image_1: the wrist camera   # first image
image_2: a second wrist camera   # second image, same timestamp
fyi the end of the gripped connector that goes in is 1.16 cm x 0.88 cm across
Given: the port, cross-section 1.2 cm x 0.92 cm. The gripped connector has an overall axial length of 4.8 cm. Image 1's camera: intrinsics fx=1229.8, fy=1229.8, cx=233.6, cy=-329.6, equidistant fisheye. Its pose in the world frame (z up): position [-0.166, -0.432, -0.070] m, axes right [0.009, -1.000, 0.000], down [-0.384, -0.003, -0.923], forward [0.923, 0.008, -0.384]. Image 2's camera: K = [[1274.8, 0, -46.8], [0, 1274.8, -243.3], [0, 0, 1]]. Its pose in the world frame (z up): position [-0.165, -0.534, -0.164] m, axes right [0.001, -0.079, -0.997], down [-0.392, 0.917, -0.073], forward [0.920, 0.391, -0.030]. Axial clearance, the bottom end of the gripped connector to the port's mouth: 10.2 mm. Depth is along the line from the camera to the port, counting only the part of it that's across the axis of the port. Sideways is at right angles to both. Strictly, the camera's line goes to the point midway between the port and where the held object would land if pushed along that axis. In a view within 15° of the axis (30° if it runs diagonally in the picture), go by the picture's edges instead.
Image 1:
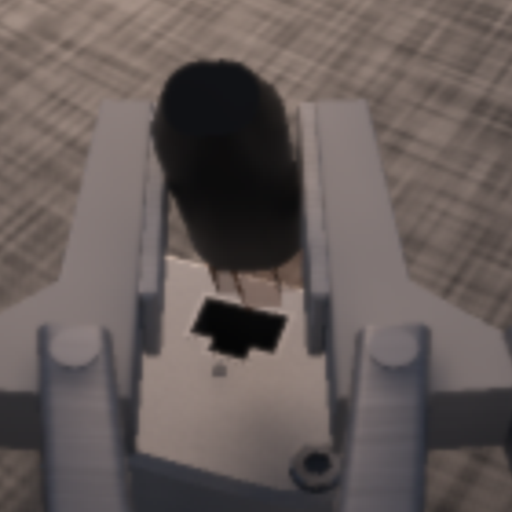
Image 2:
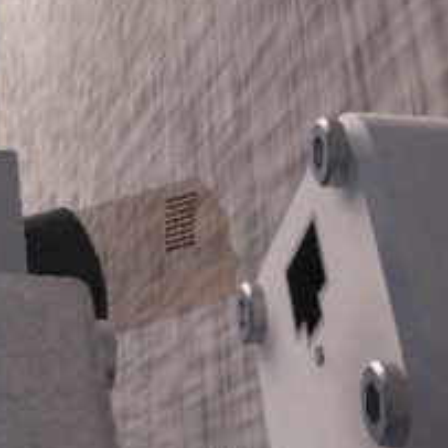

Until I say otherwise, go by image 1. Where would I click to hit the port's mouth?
(239, 325)

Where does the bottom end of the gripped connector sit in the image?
(262, 270)

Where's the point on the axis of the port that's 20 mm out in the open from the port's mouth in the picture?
(240, 232)

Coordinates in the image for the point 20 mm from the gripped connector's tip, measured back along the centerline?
(244, 210)

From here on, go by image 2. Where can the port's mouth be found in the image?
(305, 276)

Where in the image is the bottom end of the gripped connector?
(213, 237)

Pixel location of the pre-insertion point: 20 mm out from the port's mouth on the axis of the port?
(121, 265)

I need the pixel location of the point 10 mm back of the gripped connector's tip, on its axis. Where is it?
(128, 262)

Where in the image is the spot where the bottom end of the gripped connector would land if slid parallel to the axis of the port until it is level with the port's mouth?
(306, 243)

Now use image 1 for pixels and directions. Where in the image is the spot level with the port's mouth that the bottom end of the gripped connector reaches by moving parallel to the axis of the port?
(261, 315)

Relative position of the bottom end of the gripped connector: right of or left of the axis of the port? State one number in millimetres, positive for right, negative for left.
2.9

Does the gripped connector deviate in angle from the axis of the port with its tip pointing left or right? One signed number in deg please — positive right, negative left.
7

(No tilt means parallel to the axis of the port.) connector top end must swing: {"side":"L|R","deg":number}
{"side":"R","deg":7}

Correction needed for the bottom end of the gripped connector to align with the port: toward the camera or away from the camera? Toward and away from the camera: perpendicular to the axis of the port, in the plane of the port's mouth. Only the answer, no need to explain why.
Toward

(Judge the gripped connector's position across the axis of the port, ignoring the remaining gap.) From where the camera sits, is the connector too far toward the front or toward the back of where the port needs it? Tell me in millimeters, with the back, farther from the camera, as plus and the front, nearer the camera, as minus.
+1.7 mm

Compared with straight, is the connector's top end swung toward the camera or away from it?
The top end is swung toward the camera.

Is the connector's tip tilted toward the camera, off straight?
No.

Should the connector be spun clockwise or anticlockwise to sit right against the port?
clockwise

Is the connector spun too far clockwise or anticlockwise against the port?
anticlockwise

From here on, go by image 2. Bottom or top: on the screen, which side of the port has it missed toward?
top

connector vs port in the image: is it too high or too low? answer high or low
high
